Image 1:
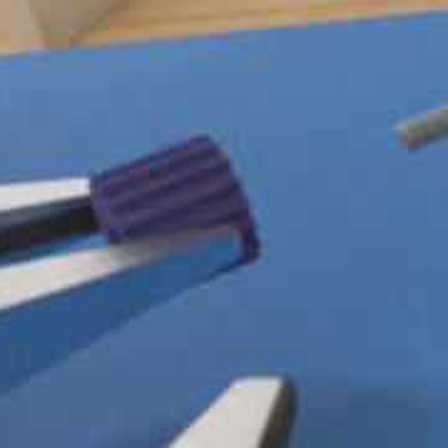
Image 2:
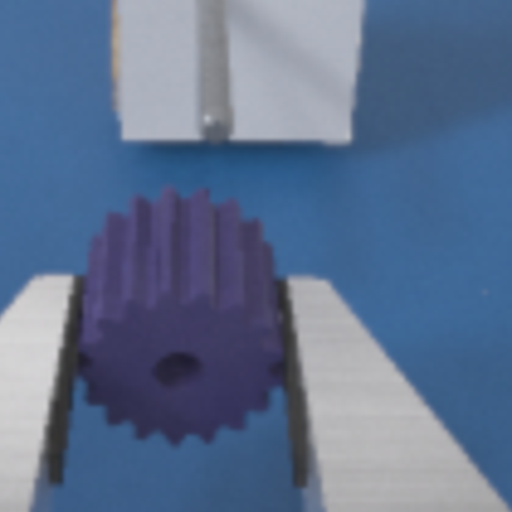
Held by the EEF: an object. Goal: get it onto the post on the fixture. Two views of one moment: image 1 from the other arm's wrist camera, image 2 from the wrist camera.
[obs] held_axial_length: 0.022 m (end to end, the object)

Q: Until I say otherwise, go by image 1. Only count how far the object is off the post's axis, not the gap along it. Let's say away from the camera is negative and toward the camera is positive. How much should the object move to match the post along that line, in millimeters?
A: +5.1 mm
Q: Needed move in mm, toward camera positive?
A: 5.1 mm
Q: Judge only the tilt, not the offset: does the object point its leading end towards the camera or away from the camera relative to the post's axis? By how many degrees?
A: 0 degrees
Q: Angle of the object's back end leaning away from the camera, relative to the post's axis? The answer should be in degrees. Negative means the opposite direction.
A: 0
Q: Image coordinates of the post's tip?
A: x=401, y=139
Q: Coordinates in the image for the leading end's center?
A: x=230, y=197
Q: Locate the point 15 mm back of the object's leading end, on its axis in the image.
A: x=152, y=228
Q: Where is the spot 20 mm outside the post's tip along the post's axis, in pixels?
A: x=305, y=177
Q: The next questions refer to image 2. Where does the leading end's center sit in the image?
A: x=180, y=263
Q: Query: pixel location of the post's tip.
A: x=216, y=132
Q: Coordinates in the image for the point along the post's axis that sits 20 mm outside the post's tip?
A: x=219, y=205
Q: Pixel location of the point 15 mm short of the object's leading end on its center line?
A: x=180, y=336
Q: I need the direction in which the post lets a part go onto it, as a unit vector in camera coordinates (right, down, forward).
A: [0.00, -0.59, 0.81]
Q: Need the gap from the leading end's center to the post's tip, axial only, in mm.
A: 32.9
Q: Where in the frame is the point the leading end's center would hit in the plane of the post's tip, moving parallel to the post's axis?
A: x=181, y=134
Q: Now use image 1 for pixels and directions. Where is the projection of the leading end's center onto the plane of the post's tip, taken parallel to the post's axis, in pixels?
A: x=389, y=134
